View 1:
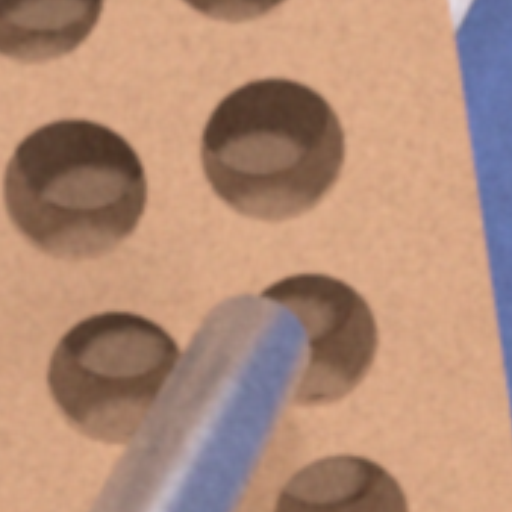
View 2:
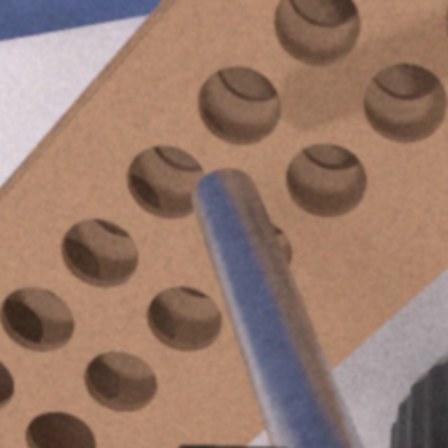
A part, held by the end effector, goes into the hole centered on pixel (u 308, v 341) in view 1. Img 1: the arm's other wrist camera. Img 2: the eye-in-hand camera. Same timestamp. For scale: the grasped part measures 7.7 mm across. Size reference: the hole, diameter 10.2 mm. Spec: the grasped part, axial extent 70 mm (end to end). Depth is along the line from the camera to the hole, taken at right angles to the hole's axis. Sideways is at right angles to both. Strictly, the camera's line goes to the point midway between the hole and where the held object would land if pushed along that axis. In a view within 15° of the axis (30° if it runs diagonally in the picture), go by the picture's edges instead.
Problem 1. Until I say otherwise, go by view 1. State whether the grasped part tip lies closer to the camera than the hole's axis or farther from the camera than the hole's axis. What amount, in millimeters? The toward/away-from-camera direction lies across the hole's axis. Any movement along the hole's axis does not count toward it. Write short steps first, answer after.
View 1: tip at [255, 342], hole at [308, 341]
View 2: tip at [223, 194], hole at [239, 106]
Let g be the gap along the axis, d the offset away from view 1's camera, and s the offset to the right in view 1
s ≈ -3.6 mm
In view 1 it looks -0.8 mm out along the axis: 0.3 g + 0.95 d + 0.04 s = -0.8
In view 2 it looks 10.0 mm out along the axis: 0.4 g - 0.87 d - 0.3 s = 10.0
Solving: g = 12.3 mm, d = -4.6 mm
Answer: Closer, 4.6 mm
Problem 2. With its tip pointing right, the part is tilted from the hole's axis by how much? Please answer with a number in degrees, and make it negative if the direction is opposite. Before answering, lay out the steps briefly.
Tip at [255, 342]
20 mm back along its center line: [169, 502]
If it were straight, that would be at [274, 445]
The difference has a component of 116.4 px left
At about 17.32 px/mm, that's 116.4 / 17.32 = 6.7 mm
Its tail end leans asin(6.7 / 20) = 20° that way, so its tip points right
Answer: 20
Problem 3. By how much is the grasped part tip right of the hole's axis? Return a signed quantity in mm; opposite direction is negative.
-3.6
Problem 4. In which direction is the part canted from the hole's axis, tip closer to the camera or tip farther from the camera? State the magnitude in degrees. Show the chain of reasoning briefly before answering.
Tip at [255, 342]
20 mm back along its center line: [169, 502]
If it were straight, that would be at [274, 445]
The difference has a component of 40.4 px farther from the camera
At about 16.21 px/mm, that's 40.4 / 16.21 = 2.5 mm
Its tail end leans asin(2.5 / 20) = 7° that way, so its tip points closer to the camera
Answer: Closer, 7°
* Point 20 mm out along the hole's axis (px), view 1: [332, 433]
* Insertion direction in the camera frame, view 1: [-0.03, -0.37, 0.93]
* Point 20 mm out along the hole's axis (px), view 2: [212, 176]
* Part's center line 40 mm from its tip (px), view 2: [311, 432]
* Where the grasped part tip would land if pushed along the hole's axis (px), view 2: [239, 150]
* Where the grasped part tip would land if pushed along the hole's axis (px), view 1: [246, 292]
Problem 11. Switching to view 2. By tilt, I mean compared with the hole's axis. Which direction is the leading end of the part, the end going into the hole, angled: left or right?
left
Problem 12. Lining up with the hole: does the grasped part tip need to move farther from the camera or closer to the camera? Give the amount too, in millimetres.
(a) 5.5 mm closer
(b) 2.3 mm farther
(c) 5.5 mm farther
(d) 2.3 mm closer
a
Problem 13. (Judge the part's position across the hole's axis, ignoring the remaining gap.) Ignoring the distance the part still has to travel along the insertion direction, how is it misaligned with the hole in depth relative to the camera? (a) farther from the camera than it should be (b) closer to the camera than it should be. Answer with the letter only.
a
